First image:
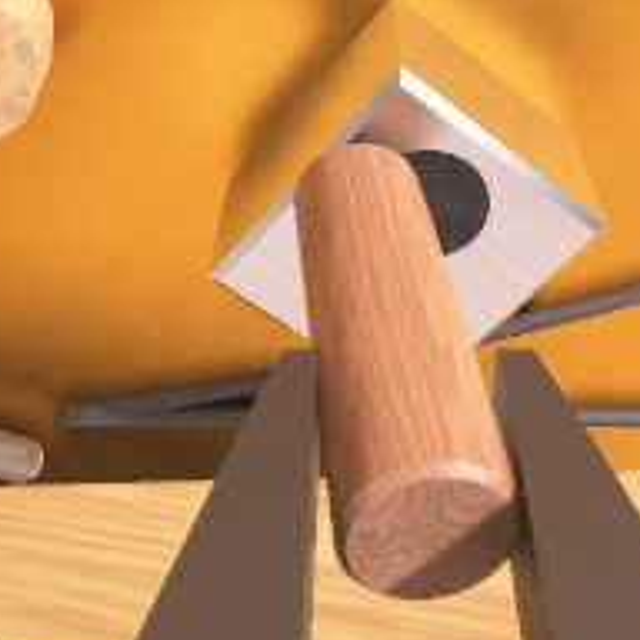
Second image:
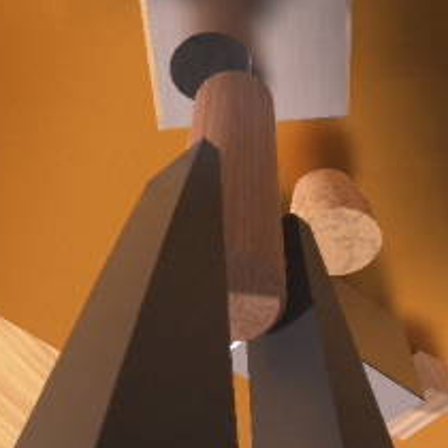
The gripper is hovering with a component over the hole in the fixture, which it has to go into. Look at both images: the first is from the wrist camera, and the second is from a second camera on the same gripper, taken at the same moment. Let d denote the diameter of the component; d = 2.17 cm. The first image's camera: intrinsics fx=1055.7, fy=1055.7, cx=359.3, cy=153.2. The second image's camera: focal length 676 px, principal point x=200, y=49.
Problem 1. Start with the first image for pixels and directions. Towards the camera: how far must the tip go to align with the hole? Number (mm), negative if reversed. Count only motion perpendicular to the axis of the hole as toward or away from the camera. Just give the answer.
-3.5
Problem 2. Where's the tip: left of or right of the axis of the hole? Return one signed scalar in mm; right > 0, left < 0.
-11.9
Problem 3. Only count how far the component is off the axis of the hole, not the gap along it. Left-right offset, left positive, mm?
11.9 mm
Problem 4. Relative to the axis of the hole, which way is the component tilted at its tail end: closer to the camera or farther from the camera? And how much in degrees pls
Farther, 1°
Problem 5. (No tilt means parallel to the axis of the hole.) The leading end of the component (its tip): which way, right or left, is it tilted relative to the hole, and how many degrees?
Left, 7°
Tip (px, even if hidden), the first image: x=356, y=195
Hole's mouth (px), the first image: x=426, y=206
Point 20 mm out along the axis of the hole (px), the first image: x=433, y=272
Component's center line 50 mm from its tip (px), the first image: x=400, y=394
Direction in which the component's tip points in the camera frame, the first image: [-0.12, -0.48, 0.87]
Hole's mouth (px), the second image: x=210, y=68
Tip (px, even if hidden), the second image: x=234, y=104
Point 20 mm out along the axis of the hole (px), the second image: x=212, y=109
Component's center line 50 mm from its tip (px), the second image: x=228, y=217
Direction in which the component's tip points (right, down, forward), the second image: [0.07, -0.39, 0.92]
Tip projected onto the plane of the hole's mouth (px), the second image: x=233, y=102
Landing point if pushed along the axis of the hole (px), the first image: x=356, y=192
